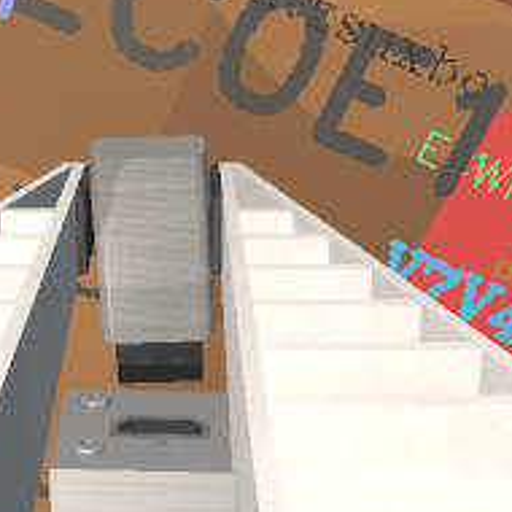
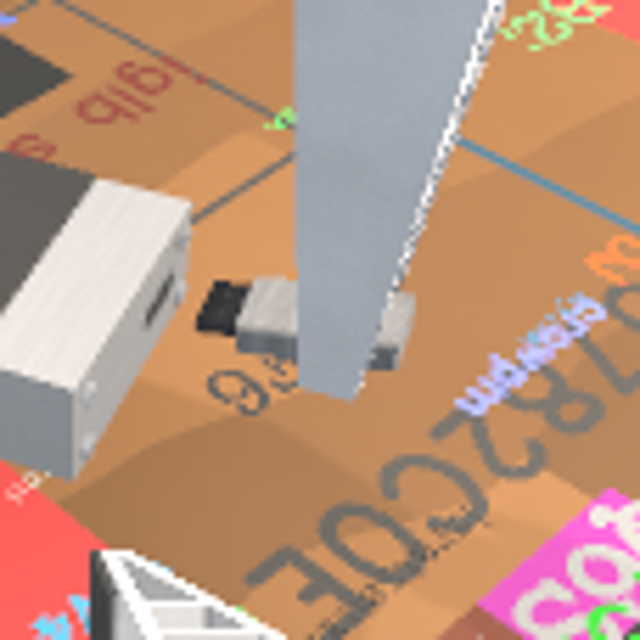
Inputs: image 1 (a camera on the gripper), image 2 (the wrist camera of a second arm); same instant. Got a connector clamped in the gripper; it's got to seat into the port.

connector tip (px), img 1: (161, 375)
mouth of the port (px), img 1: (160, 426)
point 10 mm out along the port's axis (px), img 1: (161, 373)
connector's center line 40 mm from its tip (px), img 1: (148, 155)
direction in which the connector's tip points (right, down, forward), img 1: [0.04, 0.90, 0.44]
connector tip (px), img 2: (204, 309)
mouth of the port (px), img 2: (159, 300)
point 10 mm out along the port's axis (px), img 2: (203, 312)
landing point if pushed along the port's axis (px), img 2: (159, 296)
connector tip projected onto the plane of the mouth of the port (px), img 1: (160, 429)

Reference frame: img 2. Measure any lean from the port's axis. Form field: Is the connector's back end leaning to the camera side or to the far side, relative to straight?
The back end leans 2° to the camera side.

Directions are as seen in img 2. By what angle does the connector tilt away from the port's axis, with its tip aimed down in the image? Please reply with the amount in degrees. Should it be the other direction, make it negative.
8

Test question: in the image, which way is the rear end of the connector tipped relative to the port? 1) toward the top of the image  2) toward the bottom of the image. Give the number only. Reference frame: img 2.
1
